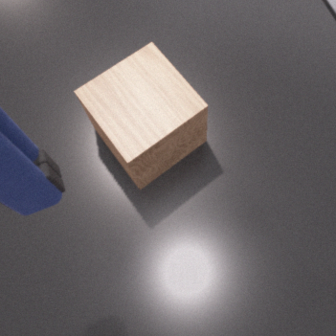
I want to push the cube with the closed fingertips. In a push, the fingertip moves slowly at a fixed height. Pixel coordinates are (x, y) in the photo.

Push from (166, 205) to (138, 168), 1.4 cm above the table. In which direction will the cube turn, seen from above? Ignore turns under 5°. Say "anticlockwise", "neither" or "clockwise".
clockwise
